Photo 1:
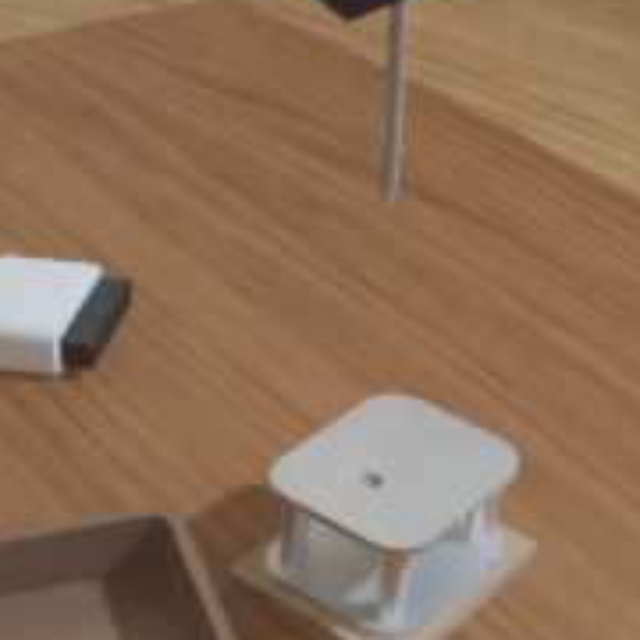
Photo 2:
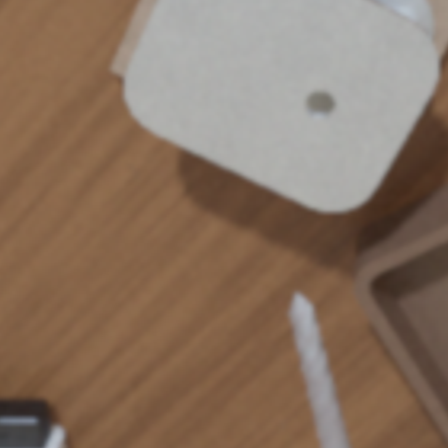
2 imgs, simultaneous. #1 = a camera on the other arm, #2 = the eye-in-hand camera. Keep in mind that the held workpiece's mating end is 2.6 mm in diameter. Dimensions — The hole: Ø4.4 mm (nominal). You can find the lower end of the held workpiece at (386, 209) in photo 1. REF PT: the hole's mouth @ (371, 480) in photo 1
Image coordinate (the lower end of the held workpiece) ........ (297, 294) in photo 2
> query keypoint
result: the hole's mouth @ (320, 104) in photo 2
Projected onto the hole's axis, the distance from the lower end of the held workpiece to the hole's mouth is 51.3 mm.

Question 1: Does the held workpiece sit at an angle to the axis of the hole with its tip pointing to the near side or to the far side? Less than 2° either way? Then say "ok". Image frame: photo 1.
far side
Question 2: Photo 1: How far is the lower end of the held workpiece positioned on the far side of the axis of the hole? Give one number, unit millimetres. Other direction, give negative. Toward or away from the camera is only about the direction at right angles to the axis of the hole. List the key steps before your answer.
Photo 1: tip at (386, 209), hole at (371, 480)
Photo 2: tip at (297, 294), hole at (320, 104)
Let g be the gap along the axis, d the offset away from photo 1's camera, and s the offset to the right in photo 1
s ≈ -2.0 mm
In photo 1 it looks 41.5 mm out along the axis: 0.8 g + 0.6 d = 41.5
In photo 2 it looks -0.3 mm across the axis (right is positive): -0.98 d - 0.2 s = -0.3
Solving: g = 51.3 mm, d = 0.7 mm
Final answer: +0.7
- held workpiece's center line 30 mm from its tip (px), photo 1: (397, 37)
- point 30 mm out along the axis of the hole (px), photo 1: (387, 331)
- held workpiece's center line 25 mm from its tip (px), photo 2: (331, 429)
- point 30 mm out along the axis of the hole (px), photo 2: (310, 193)
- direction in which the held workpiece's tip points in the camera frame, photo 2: [-0.18, -0.50, 0.84]
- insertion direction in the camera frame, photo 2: [0.00, -0.51, 0.86]
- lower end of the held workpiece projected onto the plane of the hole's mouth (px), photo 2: (316, 118)
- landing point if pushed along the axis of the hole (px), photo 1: (360, 476)
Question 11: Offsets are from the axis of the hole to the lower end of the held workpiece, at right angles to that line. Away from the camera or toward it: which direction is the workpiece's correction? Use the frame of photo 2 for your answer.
Toward the camera.
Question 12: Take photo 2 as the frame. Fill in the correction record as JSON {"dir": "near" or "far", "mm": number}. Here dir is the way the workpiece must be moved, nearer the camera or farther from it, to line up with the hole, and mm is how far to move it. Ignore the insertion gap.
{"dir": "near", "mm": 2.1}
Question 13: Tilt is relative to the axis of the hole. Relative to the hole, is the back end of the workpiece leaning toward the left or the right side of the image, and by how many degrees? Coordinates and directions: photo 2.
Toward the right side, 10 degrees
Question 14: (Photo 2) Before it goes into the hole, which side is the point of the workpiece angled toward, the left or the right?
It's angled toward the left.
